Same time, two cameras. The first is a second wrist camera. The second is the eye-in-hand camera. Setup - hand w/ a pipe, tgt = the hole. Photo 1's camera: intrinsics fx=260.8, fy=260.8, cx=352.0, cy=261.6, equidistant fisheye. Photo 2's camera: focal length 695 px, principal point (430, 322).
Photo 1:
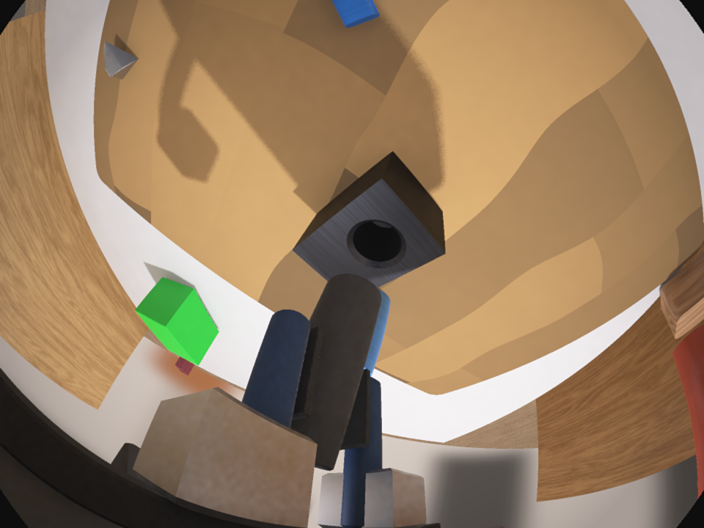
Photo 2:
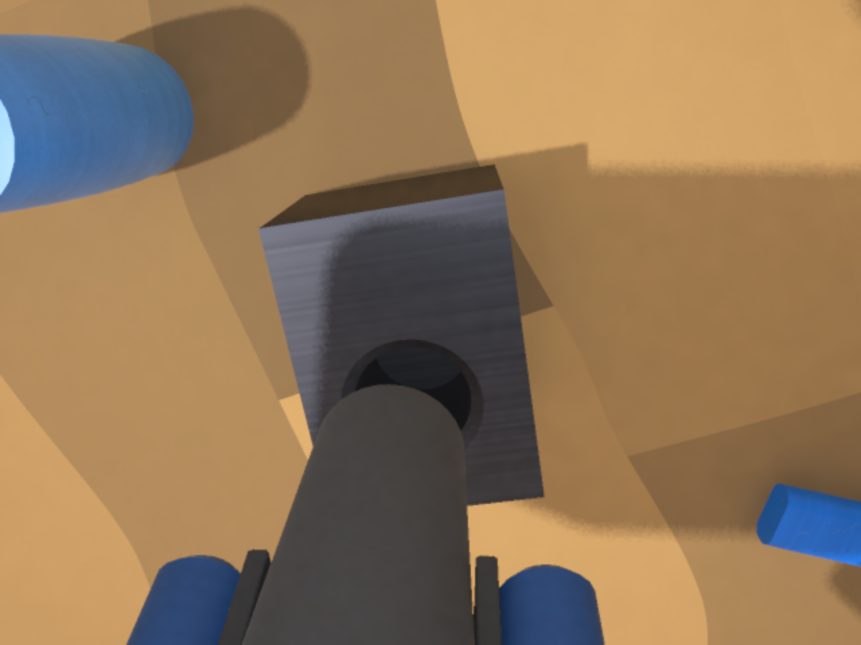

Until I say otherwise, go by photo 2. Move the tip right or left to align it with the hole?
Right
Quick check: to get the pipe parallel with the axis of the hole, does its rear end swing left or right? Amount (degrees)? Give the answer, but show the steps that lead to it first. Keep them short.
Tip at (390, 452)
30 mm back along its center line: (365, 623)
If it were straight, that would be at (356, 622)
The difference has a component of 8.8 px right
At about 11.26 px/mm, that's 8.8 / 11.26 = 0.8 mm
Its rear end leans asin(0.8 / 30) = 2° that way, so its tip points left
=> 2° left
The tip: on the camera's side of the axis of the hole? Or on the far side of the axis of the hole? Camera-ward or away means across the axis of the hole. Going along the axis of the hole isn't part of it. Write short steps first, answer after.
Photo 2: tip at (390, 452), hole at (411, 406)
Photo 1: tip at (353, 295), hole at (376, 245)
Let g be the gap along the axis, d the offset away from photo 2's camera, and s the offset to the right in photo 2
s ≈ -2.0 mm
In photo 2 it looks 6.3 mm out along the axis: 0.44 g + 0.9 d + 0.02 s = 6.3
In photo 1 it looks 17.9 mm out along the axis: 0.62 g - 0.45 d - 0.64 s = 17.9
Solving: g = 23.6 mm, d = -4.5 mm
=> Camera's side
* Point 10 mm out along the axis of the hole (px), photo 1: (371, 262)
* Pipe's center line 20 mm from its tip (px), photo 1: (334, 345)
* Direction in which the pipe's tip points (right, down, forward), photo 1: [0.26, -0.62, 0.74]
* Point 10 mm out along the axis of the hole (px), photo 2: (407, 435)
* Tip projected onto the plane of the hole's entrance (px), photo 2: (404, 379)
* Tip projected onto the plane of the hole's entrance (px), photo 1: (367, 251)
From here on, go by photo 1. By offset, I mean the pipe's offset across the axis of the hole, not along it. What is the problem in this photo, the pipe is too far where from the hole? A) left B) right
A
